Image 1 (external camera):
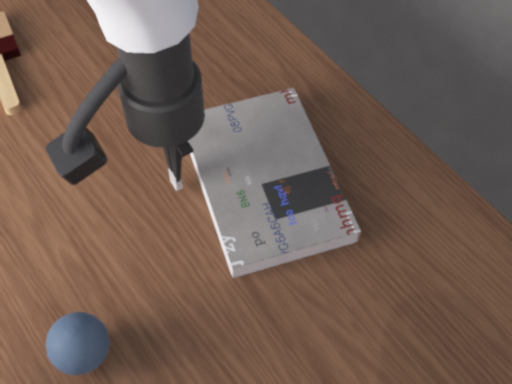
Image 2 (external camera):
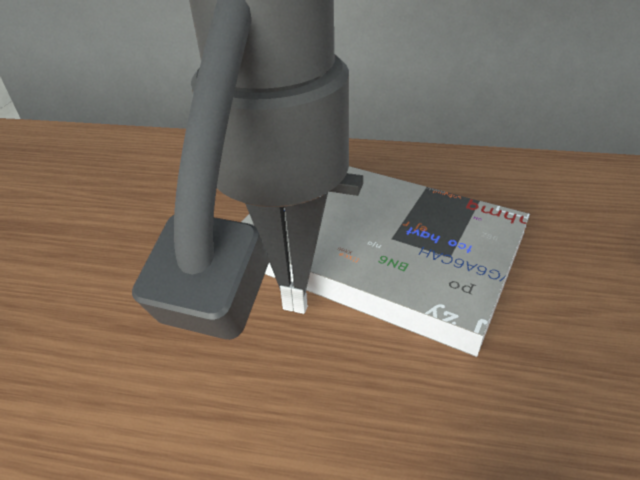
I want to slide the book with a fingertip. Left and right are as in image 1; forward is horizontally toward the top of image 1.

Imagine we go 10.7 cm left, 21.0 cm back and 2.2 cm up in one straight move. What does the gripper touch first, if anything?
The ball
